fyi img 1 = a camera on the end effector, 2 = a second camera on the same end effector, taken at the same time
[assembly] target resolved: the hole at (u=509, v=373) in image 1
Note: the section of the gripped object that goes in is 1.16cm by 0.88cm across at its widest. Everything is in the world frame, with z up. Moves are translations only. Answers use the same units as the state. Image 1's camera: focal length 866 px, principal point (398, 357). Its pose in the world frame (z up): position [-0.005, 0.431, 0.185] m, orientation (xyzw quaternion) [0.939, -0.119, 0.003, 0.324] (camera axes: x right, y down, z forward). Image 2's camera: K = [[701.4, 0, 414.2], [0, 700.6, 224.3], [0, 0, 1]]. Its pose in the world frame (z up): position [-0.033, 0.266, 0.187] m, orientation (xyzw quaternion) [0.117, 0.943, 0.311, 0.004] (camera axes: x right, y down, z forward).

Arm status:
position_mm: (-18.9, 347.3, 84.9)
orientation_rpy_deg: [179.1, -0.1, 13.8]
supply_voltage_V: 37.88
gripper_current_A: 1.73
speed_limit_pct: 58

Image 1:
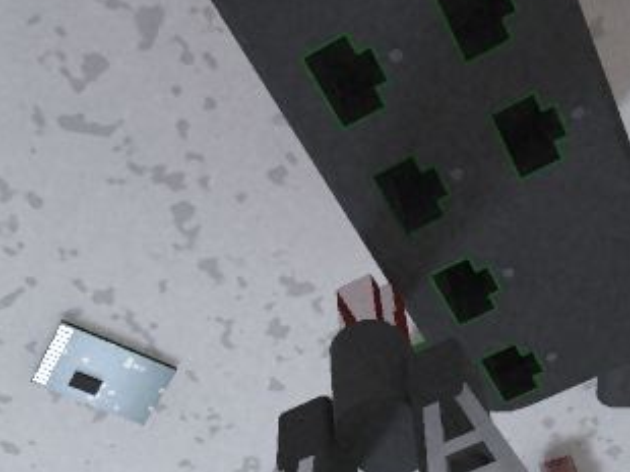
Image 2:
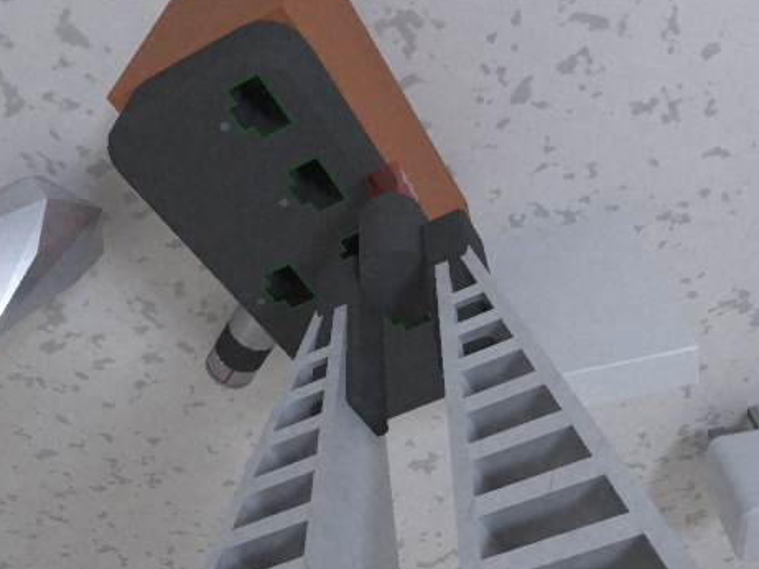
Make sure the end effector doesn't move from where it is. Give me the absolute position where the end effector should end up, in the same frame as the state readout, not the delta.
(-18.9, 347.3, 84.9)
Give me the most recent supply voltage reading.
37.88 V
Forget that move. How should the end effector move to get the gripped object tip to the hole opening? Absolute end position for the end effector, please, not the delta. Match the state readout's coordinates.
(2.9, 323.1, 82.8)
